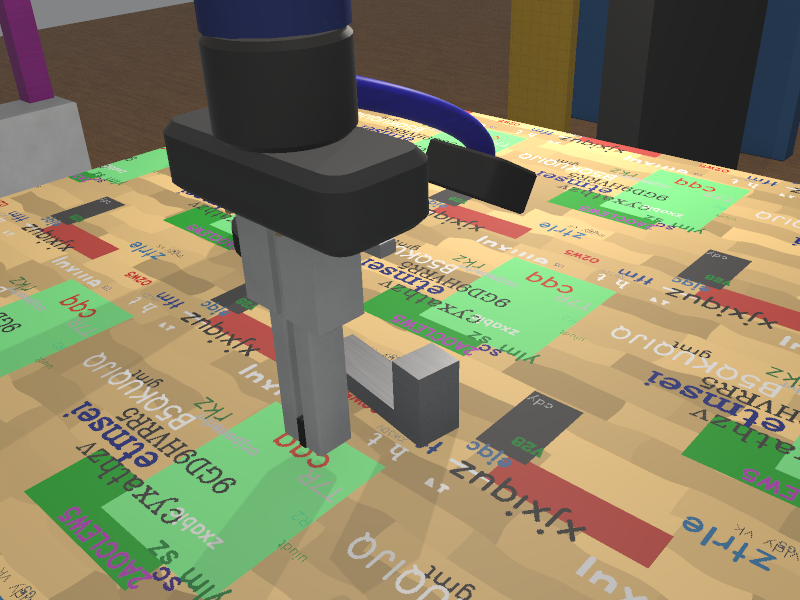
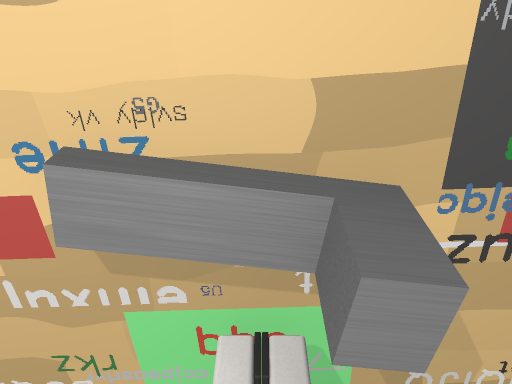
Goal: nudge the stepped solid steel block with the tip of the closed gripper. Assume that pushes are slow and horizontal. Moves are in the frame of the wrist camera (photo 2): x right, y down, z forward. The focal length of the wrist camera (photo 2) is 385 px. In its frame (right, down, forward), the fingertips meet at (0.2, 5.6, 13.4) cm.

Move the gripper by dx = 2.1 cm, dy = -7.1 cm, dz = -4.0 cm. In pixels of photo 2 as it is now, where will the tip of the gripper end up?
(349, 129)

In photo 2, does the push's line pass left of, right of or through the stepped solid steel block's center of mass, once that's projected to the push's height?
Right of it

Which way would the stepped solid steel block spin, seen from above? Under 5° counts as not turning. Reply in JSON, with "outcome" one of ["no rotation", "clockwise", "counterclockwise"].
{"outcome": "counterclockwise"}

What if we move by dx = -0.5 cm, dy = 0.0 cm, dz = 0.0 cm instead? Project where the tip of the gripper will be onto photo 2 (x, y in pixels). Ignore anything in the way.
(246, 351)

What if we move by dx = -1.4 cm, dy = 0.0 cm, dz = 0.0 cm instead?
(221, 351)

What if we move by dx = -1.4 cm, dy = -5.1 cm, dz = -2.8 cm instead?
(213, 210)

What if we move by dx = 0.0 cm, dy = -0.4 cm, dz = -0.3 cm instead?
(261, 343)
